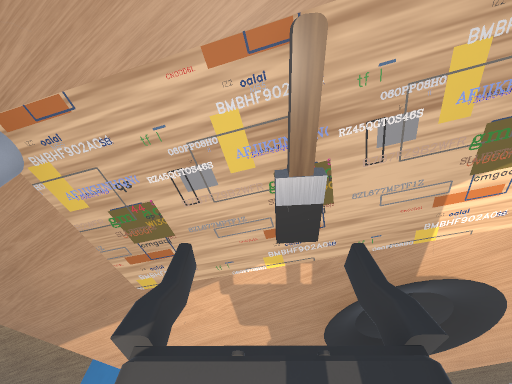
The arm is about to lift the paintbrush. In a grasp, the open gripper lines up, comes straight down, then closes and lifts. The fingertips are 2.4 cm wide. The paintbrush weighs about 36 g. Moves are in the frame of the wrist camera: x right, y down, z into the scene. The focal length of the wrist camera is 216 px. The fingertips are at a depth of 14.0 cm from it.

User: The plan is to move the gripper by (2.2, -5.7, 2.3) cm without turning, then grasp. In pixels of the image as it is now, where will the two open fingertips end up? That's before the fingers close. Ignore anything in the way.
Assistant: (231, 170) and (363, 170)

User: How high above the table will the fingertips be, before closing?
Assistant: 0.8 cm

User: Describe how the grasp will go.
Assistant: It's held firmly, and lifts cleanly.

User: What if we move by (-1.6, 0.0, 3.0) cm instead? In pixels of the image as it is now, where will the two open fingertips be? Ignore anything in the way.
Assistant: (185, 244) and (311, 244)

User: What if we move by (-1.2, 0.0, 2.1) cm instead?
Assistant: (186, 247) and (319, 247)
